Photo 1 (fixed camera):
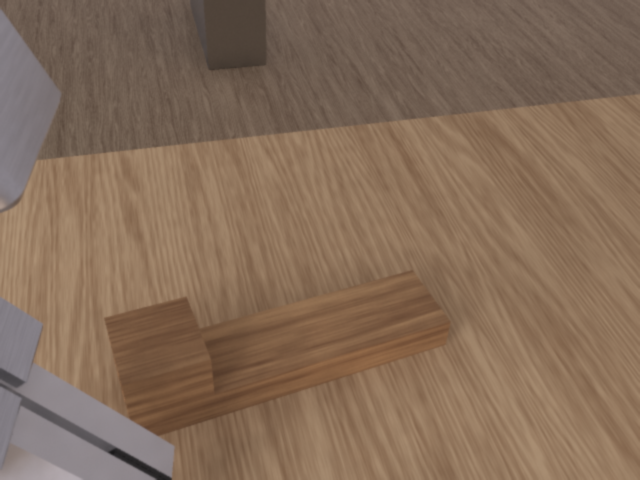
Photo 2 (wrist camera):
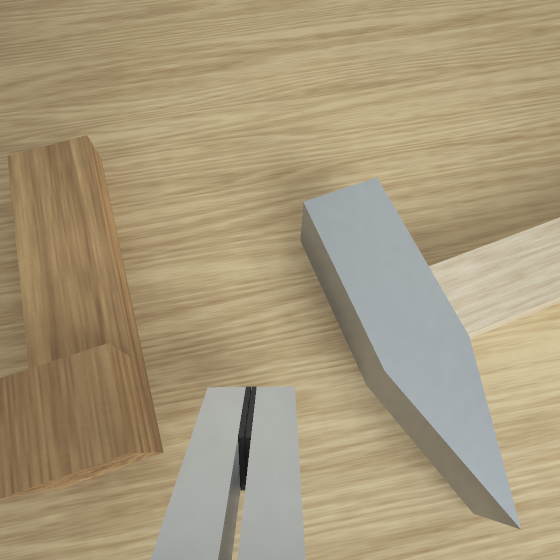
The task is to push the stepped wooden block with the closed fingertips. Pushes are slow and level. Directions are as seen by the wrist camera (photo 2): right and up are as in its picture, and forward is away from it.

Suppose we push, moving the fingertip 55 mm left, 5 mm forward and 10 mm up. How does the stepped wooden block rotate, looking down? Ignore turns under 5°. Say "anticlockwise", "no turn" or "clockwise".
clockwise
